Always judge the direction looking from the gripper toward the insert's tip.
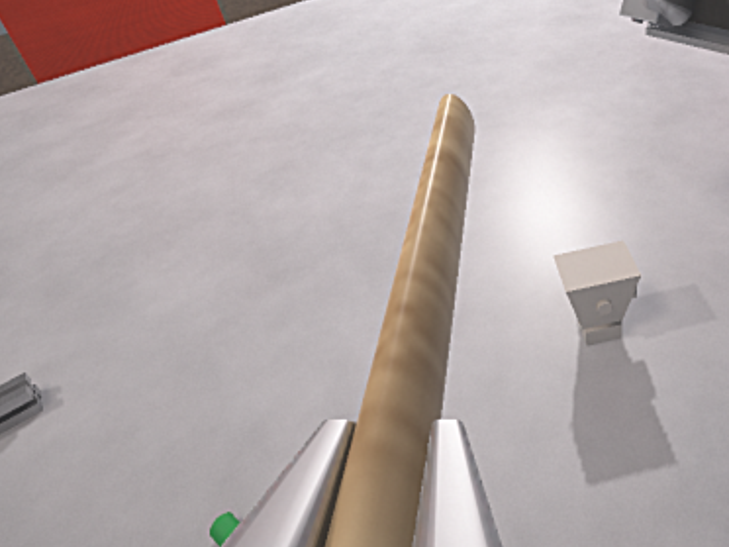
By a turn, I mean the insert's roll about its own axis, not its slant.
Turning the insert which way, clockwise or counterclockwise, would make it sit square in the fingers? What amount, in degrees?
Clockwise, 18°
